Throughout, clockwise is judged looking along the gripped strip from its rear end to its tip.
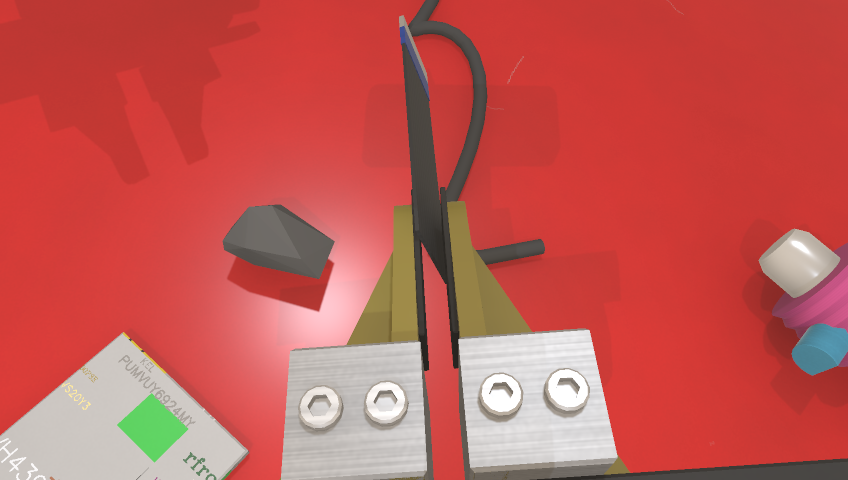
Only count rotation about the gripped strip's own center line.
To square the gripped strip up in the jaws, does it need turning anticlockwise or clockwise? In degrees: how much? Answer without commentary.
Clockwise, 15°

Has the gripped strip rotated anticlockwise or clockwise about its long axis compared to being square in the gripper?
Anticlockwise
